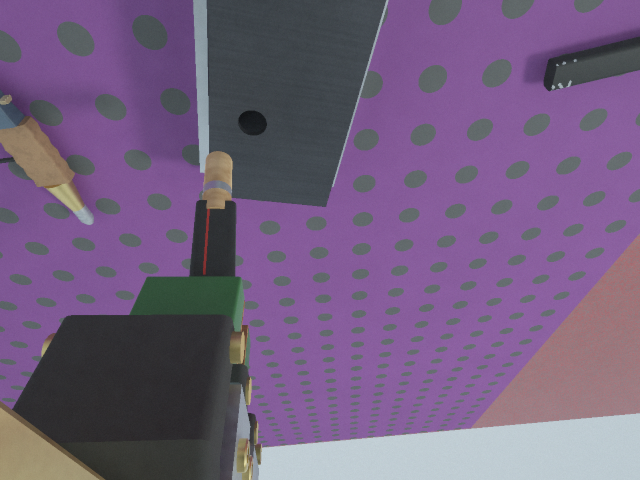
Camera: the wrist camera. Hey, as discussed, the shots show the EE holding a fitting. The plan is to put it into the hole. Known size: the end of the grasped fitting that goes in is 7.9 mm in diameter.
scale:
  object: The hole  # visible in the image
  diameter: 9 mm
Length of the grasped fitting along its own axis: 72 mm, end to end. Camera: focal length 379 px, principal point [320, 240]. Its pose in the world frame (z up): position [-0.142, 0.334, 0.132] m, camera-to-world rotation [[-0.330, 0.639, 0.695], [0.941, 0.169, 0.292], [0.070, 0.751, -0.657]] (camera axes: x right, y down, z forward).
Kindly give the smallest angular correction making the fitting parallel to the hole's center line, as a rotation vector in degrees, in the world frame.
[4, -5, 0]

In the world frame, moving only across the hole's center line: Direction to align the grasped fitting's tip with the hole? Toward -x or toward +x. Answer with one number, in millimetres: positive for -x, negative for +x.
+8.4

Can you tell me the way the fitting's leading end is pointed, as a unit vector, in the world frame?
[-0.09, -0.08, -0.99]

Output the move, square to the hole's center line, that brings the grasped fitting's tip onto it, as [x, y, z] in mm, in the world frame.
[-8.4, 7.9, 0.0]

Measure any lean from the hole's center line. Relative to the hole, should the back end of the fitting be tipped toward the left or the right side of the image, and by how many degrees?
Toward the left side, 4 degrees

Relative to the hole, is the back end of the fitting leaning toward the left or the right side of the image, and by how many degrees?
Toward the right side, 4 degrees

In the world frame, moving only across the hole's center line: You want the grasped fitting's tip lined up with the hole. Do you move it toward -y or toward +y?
+y

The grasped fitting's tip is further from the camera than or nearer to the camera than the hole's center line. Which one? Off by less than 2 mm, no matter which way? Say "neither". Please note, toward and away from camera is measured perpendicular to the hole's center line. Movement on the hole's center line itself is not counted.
further

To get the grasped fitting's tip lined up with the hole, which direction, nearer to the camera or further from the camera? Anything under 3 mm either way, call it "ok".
nearer

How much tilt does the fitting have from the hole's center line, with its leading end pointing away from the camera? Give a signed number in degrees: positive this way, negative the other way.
-5

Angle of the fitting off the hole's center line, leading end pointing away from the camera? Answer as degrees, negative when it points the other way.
-5

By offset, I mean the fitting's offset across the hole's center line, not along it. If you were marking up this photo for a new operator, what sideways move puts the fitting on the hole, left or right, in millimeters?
Right, 8.5 mm

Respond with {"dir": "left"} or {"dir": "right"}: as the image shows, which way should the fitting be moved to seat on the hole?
{"dir": "right"}

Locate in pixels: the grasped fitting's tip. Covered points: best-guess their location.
[219, 160]

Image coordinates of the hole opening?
[252, 123]

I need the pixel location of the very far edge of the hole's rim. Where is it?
[250, 135]

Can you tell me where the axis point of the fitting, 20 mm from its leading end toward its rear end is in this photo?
[216, 211]

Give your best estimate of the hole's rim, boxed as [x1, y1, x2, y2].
[238, 110, 266, 135]

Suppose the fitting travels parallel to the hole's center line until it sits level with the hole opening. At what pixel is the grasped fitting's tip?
[222, 139]

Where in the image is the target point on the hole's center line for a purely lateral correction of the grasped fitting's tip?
[250, 144]
